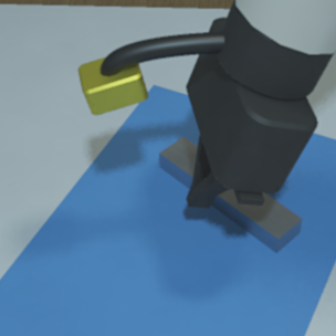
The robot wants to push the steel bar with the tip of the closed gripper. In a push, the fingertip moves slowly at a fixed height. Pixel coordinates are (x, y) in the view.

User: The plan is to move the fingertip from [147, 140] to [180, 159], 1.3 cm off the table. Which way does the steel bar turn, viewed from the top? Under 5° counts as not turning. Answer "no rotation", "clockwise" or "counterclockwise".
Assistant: no rotation

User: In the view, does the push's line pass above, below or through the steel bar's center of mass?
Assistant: Through it

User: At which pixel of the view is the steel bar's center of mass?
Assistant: [227, 191]

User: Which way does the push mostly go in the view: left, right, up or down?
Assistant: right
